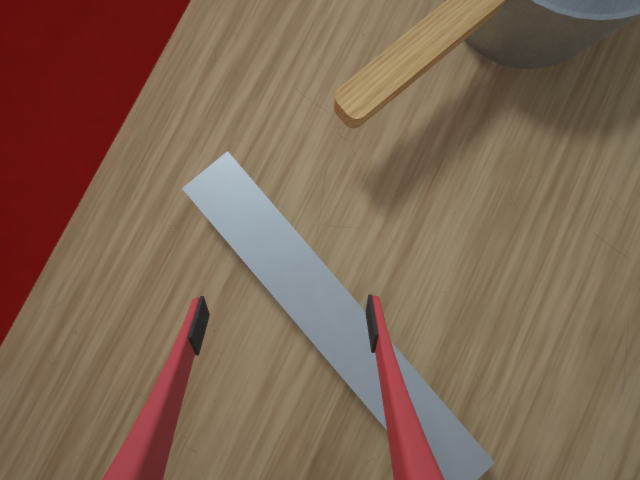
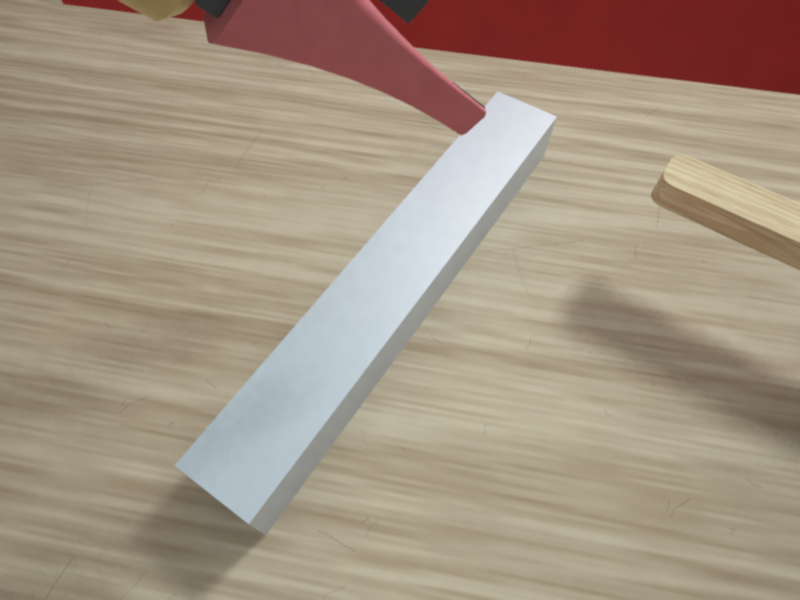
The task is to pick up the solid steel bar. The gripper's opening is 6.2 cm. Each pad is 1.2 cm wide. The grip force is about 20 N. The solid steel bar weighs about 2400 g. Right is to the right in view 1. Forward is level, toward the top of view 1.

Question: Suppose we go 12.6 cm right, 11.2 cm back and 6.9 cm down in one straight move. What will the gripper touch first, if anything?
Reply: Nothing
